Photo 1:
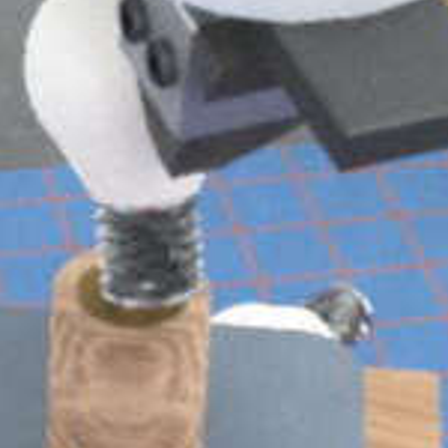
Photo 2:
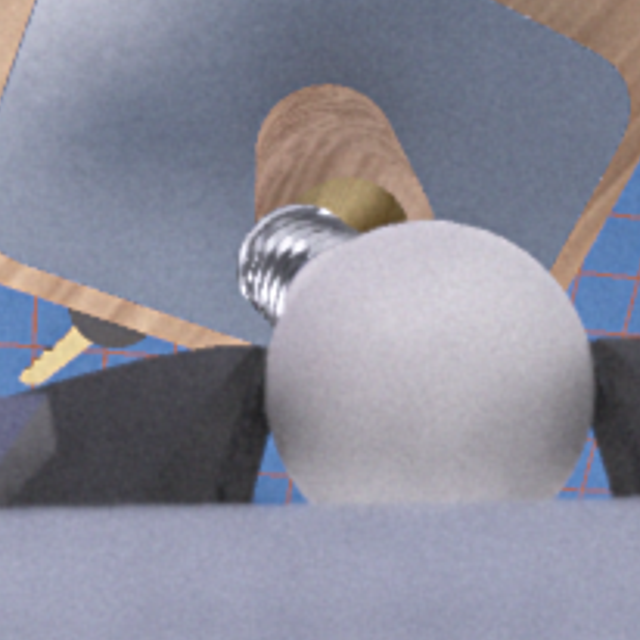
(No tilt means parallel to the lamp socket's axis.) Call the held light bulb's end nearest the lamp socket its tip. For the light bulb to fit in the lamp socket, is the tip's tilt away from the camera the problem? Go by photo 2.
No

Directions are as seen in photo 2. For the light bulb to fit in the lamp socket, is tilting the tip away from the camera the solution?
Yes

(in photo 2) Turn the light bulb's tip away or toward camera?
away

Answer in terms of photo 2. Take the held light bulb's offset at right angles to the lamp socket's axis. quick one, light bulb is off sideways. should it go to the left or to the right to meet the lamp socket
to the right

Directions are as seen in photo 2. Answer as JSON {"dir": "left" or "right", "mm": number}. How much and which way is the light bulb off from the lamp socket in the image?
{"dir": "left", "mm": 6.4}

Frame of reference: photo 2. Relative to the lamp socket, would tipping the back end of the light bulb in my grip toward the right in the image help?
No
